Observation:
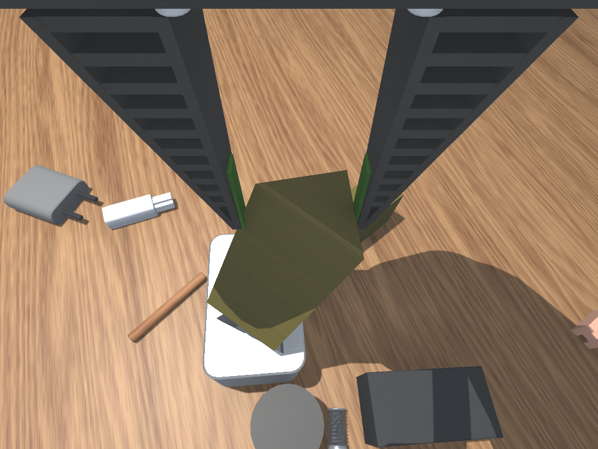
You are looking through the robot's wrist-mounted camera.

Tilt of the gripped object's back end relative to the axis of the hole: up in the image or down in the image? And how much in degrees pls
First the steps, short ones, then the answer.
Tip at (252, 309)
50 mm back along its center line: (283, 261)
If it were straight, that would be at (246, 276)
The difference has a component of 18.3 px up in the image
At about 2.21 px/mm, that's 18.3 / 2.21 = 8.3 mm
Its back end leans asin(8.3 / 50) = 10° that way, so its tip points down in the image
Answer: Up, 10 deg
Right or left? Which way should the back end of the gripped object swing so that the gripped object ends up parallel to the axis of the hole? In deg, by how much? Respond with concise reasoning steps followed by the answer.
Tip at (252, 309)
50 mm back along its center line: (283, 261)
If it were straight, that would be at (246, 276)
The difference has a component of 35.9 px right
At about 2.37 px/mm, that's 35.9 / 2.37 = 15.1 mm
Its back end leans asin(15.1 / 50) = 18° that way, so its tip points left
Answer: Left, 18 deg
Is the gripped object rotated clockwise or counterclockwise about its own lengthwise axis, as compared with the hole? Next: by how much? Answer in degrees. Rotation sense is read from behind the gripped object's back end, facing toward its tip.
Clockwise, 5 deg
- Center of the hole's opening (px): (259, 315)
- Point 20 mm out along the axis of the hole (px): (259, 305)
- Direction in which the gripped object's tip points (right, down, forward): [-0.38, 0.60, 0.71]
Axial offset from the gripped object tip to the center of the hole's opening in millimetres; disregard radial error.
Unclear from nearly end-on: roughly 2 to 23 mm. A look from the side would settle it.
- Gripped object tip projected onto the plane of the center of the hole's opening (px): (253, 315)
